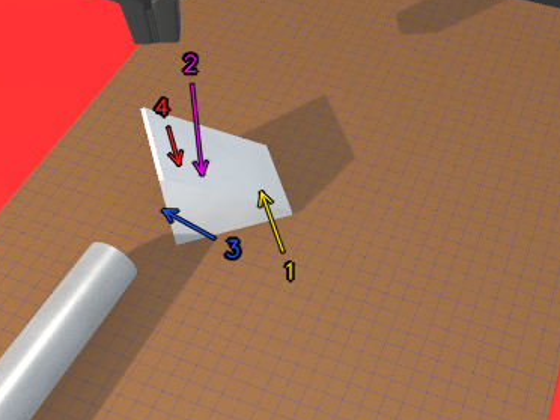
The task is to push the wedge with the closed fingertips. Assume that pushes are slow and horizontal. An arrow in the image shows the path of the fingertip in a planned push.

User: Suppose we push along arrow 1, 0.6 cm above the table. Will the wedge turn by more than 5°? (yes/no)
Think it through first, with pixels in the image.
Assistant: The push goes from (282, 251) to (261, 192).
In the image, it goes mostly up.
The center of mass is at (203, 177). Projected to the push's height, it's at (205, 192).
The push's line passes right of the center of mass.
Pushing up, right of the center of mass, turns it counterclockwise.
Answer: yes
